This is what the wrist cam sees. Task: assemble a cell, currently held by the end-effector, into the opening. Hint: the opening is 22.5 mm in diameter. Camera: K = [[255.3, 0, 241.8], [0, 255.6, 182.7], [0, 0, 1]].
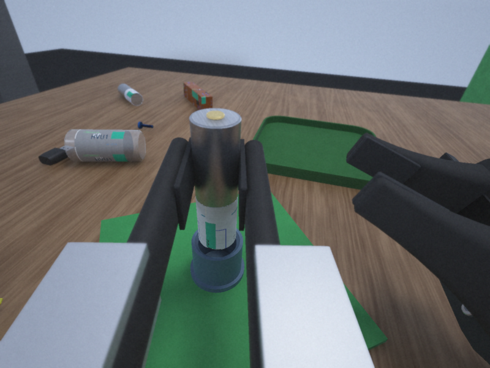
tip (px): (217,235)
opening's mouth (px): (217,239)
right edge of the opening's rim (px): (236,239)
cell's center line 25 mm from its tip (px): (216,201)
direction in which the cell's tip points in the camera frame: [-0.05, 0.81, 0.59]
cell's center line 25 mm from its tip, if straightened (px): (217,200)
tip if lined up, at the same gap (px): (217,232)
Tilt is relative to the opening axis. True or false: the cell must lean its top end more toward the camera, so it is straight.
False
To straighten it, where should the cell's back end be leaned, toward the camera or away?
It should be leaned away from the camera.
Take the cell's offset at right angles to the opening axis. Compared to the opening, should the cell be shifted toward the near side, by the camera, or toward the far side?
Toward the far side, 2.0 mm.
